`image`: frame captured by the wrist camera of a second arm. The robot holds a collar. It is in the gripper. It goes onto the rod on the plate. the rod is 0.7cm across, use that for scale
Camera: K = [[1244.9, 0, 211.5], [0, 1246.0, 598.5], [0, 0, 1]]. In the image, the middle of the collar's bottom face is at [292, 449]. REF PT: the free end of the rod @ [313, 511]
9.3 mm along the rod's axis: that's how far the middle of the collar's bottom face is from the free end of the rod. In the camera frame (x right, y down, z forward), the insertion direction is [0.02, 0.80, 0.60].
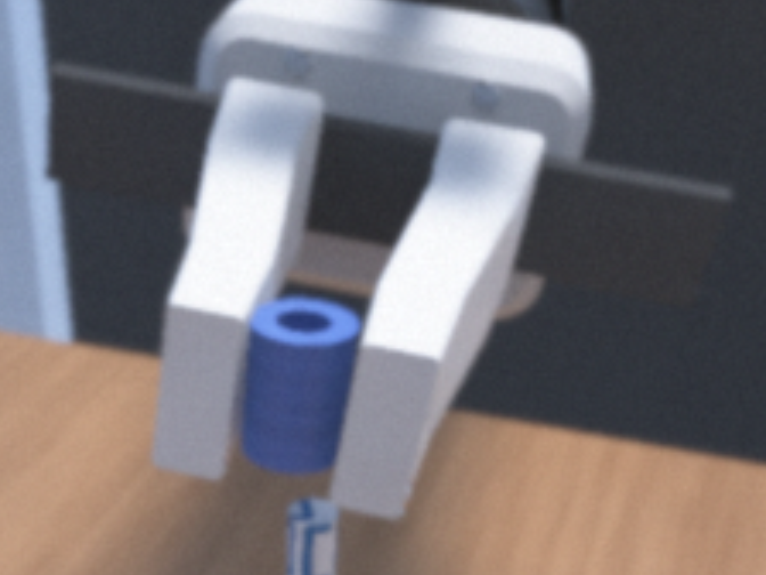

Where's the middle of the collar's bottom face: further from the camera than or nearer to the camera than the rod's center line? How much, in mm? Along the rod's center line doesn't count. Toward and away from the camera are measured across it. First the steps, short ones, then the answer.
Lower end at [292, 449], rod at [313, 511]
Gap along the axis ≈ 9.3 mm
Pushed straight on, it lands at [291, 506]
Its miss has a component of 5.0 px further from the camera
Scale that way ≈ 3.82 px/mm
Offset = 5.0 / 3.82 = 1.3 mm
So: 1.3 mm further
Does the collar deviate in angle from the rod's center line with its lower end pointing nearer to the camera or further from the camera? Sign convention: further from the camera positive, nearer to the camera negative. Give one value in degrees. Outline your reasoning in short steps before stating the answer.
If it were straight, the collar would be seen about 60° from end-on
It's seen about 61° from end-on
Its upper end leans 61 - 60 = 1° further from the camera, so its lower end points nearer to the camera
So: -1
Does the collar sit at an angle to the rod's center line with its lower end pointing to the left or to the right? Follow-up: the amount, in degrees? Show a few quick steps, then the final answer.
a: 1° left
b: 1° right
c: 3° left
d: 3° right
Lower end at [292, 449]
10 mm back along its center line: [298, 383]
If it were straight, that would be at [293, 383]
The difference has a component of 4.7 px to the right
At about 7.53 px/mm, that's 4.7 / 7.53 = 0.6 mm
Its upper end leans asin(0.6 / 10) = 3° that way, so its lower end points to the left
So: c
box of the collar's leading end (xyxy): [240, 425, 343, 475]
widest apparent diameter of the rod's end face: 50 px
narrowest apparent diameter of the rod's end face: 27 px
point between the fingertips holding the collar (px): [287, 414]
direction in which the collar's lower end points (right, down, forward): [-0.04, 0.81, 0.58]
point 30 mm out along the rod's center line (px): [319, 312]
